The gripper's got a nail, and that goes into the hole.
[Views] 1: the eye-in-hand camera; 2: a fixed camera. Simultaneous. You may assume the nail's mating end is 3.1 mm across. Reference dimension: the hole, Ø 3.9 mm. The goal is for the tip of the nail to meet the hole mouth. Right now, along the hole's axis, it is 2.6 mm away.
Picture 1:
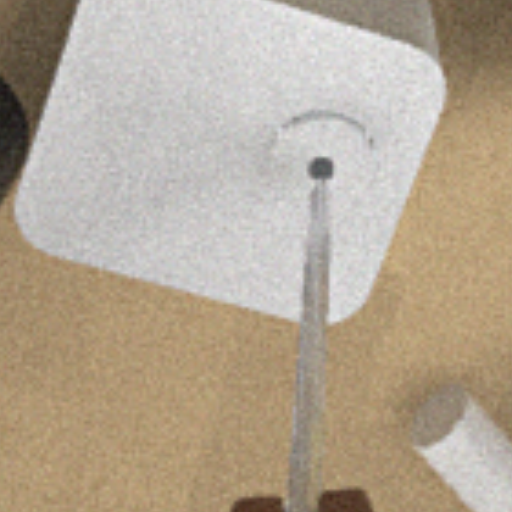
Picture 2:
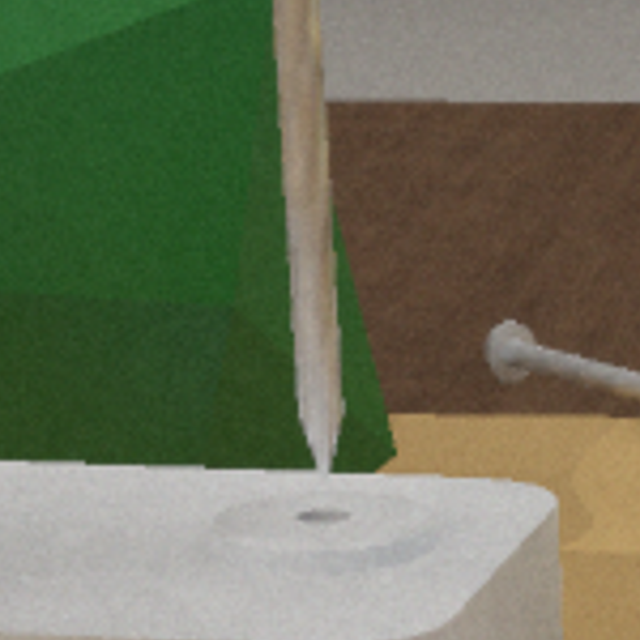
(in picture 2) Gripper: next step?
It's lined up and straight, so push it straight in.
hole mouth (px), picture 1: (320, 169)
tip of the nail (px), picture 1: (322, 178)
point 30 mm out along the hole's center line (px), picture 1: (313, 293)
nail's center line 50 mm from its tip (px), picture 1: (307, 432)
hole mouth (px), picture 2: (323, 516)
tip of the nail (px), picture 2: (324, 479)
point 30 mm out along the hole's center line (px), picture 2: (296, 66)
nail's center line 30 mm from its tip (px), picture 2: (297, 26)
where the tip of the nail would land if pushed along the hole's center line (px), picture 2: (327, 516)
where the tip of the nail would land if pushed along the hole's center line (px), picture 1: (322, 169)
